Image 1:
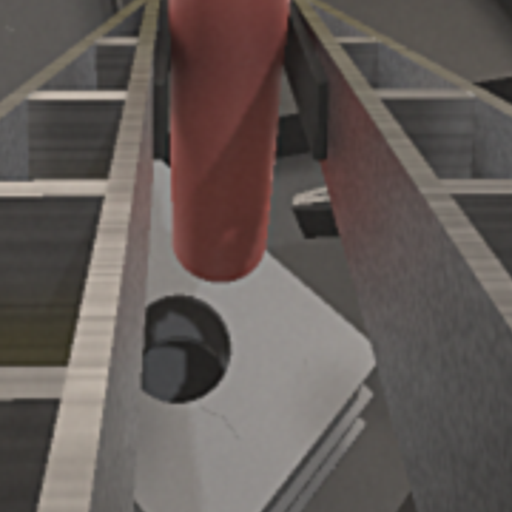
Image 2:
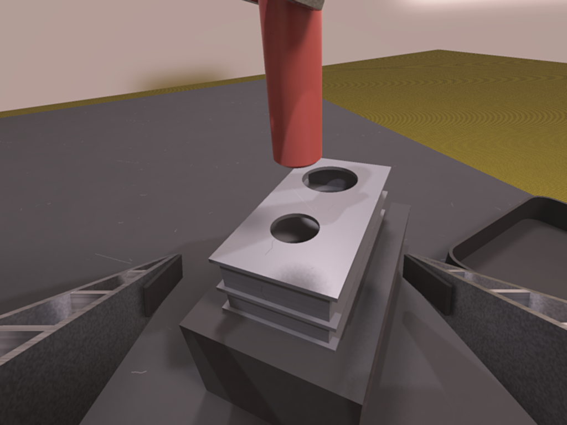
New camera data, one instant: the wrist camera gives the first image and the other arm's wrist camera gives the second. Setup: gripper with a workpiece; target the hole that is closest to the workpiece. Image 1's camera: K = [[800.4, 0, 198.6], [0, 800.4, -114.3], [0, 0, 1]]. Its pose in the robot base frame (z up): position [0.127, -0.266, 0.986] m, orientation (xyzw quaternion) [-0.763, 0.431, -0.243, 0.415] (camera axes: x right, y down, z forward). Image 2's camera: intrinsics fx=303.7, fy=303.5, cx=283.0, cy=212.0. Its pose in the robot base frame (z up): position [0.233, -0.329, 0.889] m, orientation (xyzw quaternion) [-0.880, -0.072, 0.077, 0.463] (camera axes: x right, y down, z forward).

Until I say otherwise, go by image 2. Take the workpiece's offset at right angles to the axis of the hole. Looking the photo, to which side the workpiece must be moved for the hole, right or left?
Left

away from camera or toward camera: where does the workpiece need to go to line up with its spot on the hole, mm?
away from camera, 7.7 mm

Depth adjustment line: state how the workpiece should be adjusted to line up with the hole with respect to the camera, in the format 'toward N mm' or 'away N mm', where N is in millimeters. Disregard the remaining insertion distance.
away 7.7 mm
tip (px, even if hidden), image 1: [218, 242]
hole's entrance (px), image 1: [178, 346]
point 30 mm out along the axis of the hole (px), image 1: [178, 268]
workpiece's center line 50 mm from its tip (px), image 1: [226, 62]
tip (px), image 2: [297, 159]
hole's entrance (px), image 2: [294, 227]
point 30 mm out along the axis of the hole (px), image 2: [291, 171]
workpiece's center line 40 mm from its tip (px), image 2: [292, 43]
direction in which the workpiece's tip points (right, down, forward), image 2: [0.07, 0.83, 0.56]
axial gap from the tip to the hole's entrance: 0.0389 m
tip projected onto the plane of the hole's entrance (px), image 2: [301, 237]
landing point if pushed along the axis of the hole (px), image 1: [214, 346]
